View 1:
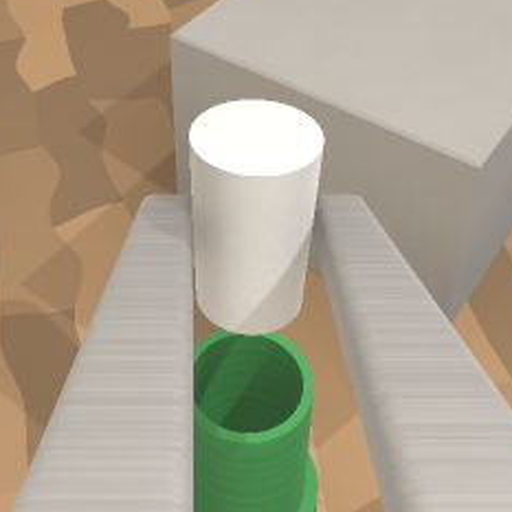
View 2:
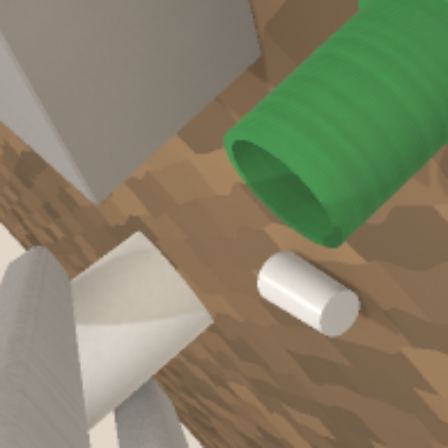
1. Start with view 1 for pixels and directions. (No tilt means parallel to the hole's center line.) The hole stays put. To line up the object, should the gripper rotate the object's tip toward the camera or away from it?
Rotate the tip 7° away from the camera.
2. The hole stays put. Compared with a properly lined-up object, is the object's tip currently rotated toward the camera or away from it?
The tip is rotated 7° toward the camera.
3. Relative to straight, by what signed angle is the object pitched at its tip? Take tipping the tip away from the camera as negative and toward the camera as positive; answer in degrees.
+7°
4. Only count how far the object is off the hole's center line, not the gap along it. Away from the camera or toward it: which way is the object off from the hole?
away
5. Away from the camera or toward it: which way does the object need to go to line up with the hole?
toward
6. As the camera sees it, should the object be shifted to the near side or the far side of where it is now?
the near side
